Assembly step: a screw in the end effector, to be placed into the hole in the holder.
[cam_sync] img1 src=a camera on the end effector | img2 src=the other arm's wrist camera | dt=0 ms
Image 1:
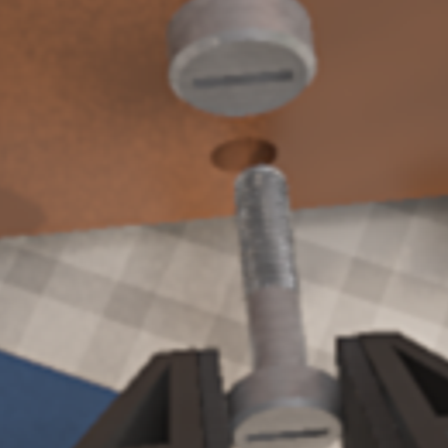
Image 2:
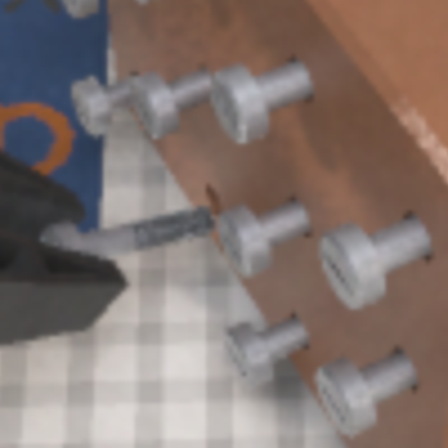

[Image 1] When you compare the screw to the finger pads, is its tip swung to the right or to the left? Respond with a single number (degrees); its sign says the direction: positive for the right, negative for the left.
1

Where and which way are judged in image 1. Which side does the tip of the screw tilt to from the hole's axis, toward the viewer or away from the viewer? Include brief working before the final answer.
If it were straight, the screw would be seen about 61° from end-on
It's seen about 47° from end-on
Its back end leans 61 - 47 = 14° toward the viewer, so its tip points away from the viewer
Answer: Away
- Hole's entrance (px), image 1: [243, 155]
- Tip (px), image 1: [259, 183]
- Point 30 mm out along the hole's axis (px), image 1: [272, 416]
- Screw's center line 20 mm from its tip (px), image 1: [276, 330]
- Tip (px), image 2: [207, 219]
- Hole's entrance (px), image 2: [214, 202]
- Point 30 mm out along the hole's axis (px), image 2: [71, 262]
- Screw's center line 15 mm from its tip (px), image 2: [137, 236]
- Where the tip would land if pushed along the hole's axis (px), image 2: [218, 215]
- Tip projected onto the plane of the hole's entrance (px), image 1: [257, 165]
